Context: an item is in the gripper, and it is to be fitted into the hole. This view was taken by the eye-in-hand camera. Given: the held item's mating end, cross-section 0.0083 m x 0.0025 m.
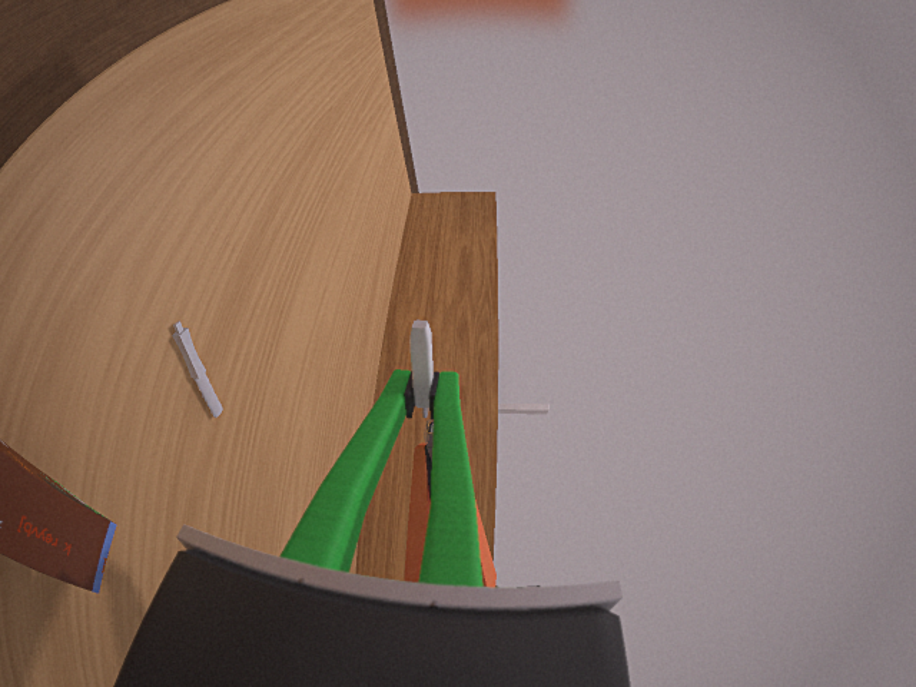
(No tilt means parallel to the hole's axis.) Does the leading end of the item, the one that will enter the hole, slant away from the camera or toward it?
away
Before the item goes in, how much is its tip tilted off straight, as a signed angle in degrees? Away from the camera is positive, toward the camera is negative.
+3°
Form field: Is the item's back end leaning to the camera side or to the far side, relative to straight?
The back end leans 3° to the camera side.
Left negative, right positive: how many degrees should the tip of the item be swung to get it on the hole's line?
9°
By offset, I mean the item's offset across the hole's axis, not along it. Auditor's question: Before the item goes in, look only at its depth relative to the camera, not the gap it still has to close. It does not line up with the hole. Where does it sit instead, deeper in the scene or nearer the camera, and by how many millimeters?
Nearer the camera, 2.6 mm
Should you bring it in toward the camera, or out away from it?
Out away from it
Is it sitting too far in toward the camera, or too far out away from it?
Too far in toward the camera
